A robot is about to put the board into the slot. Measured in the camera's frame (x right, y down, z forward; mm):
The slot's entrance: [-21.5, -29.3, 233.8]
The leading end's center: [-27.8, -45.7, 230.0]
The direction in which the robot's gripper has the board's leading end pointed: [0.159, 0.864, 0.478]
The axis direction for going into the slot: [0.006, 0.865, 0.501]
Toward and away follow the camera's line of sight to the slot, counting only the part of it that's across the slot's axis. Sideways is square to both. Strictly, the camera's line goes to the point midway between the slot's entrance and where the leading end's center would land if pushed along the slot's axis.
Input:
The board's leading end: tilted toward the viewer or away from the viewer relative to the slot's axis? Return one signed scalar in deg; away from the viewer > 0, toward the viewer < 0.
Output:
-2
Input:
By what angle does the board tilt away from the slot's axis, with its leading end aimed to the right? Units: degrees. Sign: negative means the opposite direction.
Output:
9
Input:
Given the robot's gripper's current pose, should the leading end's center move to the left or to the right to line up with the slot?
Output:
Right
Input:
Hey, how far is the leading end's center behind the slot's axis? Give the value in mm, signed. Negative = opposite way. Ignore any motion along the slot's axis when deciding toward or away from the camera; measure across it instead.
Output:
6
